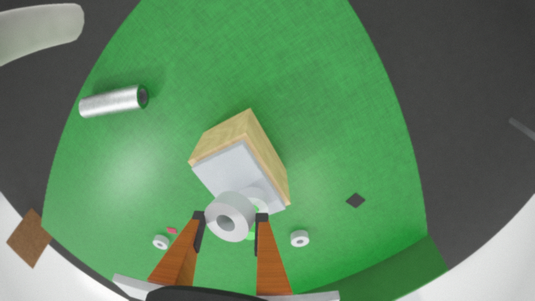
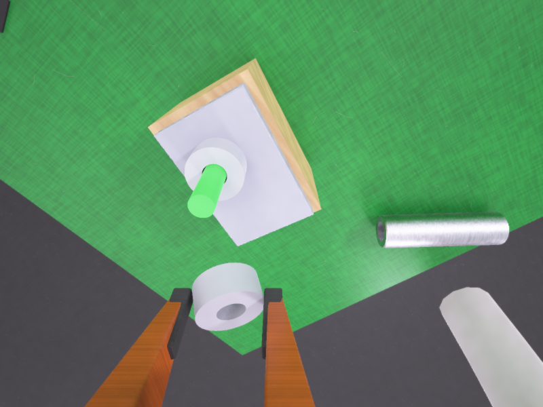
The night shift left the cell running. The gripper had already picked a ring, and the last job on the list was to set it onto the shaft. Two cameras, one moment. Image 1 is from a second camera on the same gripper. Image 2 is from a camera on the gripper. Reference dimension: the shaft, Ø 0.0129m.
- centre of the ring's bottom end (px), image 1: (235, 210)
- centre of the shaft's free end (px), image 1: (250, 235)
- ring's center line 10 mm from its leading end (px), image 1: (229, 218)
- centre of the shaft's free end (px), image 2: (201, 206)
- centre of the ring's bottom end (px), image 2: (225, 283)
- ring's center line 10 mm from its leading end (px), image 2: (229, 300)
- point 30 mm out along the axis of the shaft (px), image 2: (183, 247)
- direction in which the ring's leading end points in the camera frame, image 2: [-0.30, -0.64, 0.71]
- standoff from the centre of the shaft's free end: 7.8 mm
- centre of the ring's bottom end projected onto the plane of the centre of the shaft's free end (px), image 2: (227, 272)
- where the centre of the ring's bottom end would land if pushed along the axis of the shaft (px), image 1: (236, 203)
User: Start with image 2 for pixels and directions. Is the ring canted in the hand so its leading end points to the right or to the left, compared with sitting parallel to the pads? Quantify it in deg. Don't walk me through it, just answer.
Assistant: 17.3 deg left
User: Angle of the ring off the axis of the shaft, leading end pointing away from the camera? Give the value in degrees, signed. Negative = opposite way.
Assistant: -5.1
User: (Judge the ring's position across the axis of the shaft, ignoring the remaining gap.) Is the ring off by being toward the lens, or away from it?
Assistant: Away from the lens, 37.5 mm.
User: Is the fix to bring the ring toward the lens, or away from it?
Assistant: Toward the lens, 37.5 mm.
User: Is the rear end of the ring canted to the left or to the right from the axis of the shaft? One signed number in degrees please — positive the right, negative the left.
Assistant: 19.9
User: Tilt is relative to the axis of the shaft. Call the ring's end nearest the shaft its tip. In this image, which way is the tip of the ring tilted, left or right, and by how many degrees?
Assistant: Left, 19.9 degrees
